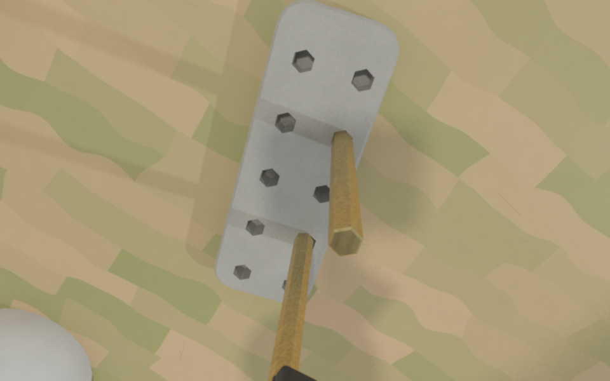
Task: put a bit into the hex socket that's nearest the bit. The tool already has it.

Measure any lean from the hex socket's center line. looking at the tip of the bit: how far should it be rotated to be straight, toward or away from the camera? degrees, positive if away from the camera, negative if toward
+2°
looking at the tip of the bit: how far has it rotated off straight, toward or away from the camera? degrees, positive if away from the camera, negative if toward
-2°
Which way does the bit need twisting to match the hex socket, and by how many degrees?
Counterclockwise, 14°
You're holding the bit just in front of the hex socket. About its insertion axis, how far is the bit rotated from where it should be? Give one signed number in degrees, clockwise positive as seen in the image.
+14°
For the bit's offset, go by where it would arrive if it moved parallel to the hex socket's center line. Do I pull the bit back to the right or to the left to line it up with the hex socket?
right
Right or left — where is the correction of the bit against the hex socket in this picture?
Right
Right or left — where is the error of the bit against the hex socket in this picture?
Left
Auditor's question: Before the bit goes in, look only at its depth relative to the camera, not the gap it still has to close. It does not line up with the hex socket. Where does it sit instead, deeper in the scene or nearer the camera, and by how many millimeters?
Nearer the camera, 1.4 mm
